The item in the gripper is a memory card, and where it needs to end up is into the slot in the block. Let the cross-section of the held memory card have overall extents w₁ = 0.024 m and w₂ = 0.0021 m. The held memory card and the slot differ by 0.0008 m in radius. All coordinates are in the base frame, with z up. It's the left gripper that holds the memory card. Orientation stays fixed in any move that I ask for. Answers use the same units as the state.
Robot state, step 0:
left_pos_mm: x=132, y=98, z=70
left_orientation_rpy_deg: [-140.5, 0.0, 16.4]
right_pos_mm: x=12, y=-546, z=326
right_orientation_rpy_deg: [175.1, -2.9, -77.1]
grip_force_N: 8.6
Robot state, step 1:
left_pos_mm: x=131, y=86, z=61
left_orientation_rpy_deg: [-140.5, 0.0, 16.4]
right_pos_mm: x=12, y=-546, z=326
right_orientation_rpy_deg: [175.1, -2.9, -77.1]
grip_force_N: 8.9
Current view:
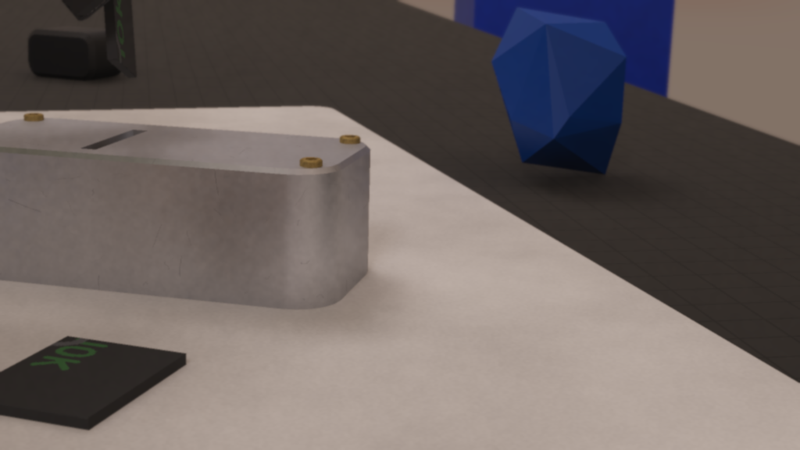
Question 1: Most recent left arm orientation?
[-140.5, 0.0, 16.4]
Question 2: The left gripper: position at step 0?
x=132, y=98, z=70
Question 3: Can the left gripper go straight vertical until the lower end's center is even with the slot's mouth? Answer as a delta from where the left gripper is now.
x=0, y=0, z=-15
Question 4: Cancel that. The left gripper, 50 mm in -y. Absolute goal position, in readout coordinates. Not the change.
x=131, y=36, z=61
